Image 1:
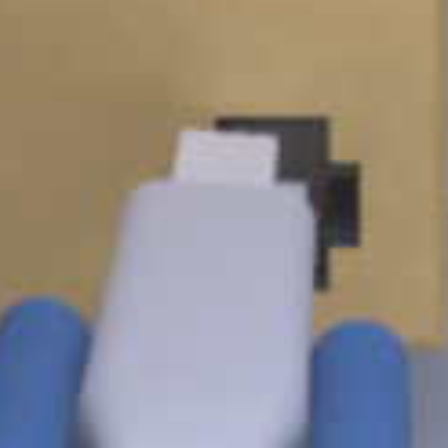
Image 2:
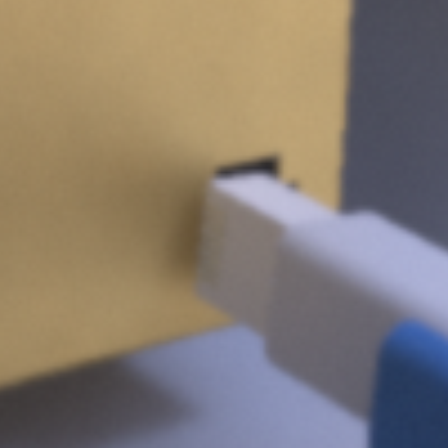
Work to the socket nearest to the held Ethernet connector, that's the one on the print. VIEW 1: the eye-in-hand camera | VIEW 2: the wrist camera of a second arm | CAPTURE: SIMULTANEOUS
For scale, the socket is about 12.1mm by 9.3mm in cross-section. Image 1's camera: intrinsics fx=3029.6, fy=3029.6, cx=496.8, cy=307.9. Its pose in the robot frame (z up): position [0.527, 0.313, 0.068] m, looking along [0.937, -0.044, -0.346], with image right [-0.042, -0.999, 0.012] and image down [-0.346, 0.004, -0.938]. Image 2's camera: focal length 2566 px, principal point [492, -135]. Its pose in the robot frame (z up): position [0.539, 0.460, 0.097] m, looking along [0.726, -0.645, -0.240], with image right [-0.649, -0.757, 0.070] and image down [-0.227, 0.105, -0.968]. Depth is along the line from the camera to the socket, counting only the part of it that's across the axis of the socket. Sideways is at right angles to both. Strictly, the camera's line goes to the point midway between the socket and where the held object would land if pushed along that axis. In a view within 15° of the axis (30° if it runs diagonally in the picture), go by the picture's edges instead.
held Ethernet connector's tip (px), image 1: [224, 210]
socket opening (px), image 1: [273, 205]
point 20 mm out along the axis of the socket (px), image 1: [264, 302]
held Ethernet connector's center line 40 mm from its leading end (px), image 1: [195, 430]
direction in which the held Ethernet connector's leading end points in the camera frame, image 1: [-0.04, -0.35, 0.94]
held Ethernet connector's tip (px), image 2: [227, 233]
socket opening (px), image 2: [244, 222]
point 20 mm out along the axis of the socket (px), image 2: [369, 293]
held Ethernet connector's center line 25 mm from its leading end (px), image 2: [387, 325]
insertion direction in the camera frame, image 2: [-0.65, -0.23, 0.73]
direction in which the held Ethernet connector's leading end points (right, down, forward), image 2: [-0.65, -0.23, 0.73]
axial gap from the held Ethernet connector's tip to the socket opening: 1.8 mm
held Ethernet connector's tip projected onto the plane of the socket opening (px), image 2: [217, 227]
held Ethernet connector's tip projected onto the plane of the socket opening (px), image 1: [226, 202]

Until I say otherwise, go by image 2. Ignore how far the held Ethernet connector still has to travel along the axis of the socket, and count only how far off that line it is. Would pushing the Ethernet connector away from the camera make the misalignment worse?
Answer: No

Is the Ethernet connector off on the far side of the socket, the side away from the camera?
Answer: No

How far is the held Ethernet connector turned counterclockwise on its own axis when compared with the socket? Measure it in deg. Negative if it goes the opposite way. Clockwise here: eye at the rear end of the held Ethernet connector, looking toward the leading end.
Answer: -5

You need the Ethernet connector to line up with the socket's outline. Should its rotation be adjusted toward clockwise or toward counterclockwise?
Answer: It should be adjusted toward counterclockwise.
